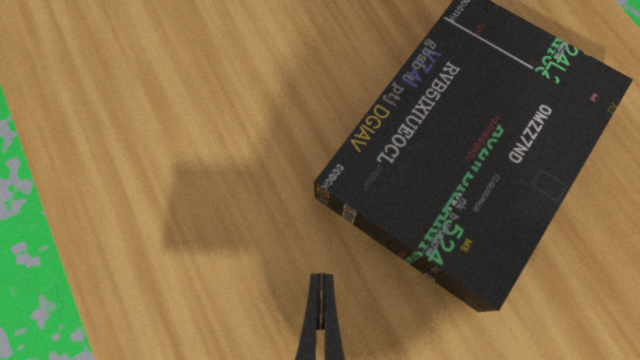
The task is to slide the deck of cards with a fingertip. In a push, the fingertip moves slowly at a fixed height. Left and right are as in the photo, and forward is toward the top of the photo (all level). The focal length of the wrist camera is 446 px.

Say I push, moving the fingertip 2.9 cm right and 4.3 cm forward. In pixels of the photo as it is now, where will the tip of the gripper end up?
(407, 149)

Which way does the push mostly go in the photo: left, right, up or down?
up

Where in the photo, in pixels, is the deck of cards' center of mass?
(470, 139)

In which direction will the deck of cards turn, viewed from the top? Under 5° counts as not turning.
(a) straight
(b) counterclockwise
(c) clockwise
c

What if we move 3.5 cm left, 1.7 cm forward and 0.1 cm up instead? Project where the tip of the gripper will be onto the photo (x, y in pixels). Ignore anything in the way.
(210, 224)

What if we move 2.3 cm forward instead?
(321, 207)

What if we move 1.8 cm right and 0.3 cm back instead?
(380, 288)

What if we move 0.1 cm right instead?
(325, 278)

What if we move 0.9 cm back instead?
(321, 306)
